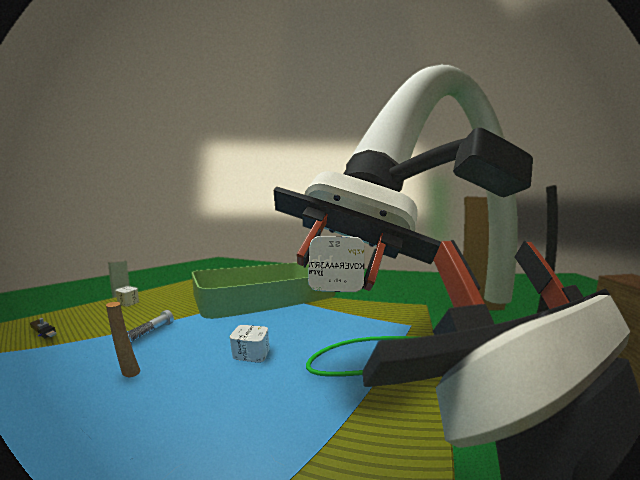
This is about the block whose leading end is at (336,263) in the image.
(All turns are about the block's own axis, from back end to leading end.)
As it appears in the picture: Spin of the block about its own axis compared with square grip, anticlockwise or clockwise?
anticlockwise
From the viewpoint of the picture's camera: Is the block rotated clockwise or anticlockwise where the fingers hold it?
anticlockwise
